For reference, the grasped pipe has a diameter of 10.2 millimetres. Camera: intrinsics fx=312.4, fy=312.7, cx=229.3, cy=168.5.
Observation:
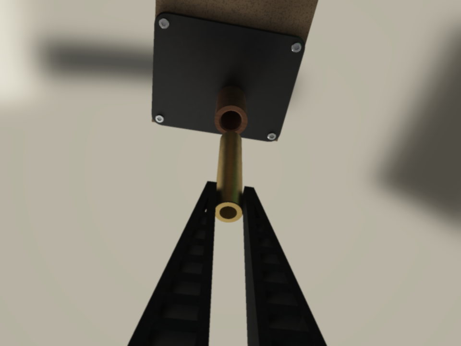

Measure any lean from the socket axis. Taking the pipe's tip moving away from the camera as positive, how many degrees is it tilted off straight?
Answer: -2°
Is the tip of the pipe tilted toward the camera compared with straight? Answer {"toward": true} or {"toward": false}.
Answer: {"toward": true}
